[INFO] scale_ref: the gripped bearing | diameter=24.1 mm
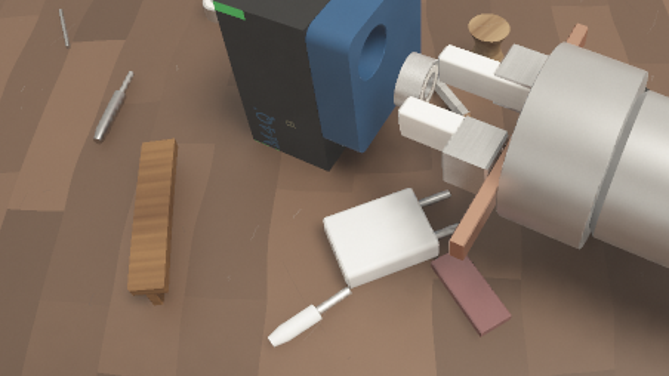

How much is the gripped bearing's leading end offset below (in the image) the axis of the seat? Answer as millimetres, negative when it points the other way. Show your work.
Leading end at (405, 78), seat at (373, 52)
Gap along the axis ≈ 17.2 mm
Pushed straight in, it lands at (370, 66)
Its miss has a component of 14.0 px down in the image
Scale that way ≈ 2.32 px/mm
Offset = 14.0 / 2.32 = 6.0 mm
Answer: 6.0
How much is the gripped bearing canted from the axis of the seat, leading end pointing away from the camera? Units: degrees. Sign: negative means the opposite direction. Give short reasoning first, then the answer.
Leading end at (405, 78)
10 mm back along its center line: (427, 86)
If it were straight, that would be at (426, 86)
The difference has a component of 0.5 px farther from the camera
At about 0.7 px/mm, that's 0.5 / 0.7 = 0.7 mm
Its tail end leans asin(0.7 / 10) = 4° that way, so its leading end points closer to the camera
Answer: -4
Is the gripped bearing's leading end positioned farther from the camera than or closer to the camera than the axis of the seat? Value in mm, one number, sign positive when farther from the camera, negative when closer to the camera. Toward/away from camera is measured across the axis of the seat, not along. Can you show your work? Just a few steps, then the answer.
Leading end at (405, 78), seat at (373, 52)
Gap along the axis ≈ 17.2 mm
Pushed straight in, it lands at (370, 66)
Its miss has a component of 1.5 px farther from the camera
Scale that way ≈ 0.87 px/mm
Offset = 1.5 / 0.87 = 1.7 mm
Answer: 1.7
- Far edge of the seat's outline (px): (383, 56)
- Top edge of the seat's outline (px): (382, 25)
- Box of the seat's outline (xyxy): [358, 25, 386, 79]
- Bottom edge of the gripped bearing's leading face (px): (396, 105)
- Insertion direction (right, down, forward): [-0.90, -0.35, 0.27]
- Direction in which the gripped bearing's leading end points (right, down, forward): [-0.92, -0.34, 0.20]
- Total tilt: 4 degrees
